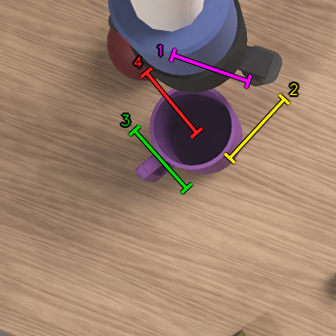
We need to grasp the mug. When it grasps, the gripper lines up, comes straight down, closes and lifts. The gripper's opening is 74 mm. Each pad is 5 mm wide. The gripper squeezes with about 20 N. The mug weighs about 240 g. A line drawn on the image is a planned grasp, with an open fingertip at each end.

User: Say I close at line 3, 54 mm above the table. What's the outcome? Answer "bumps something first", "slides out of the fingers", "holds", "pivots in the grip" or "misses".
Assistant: holds
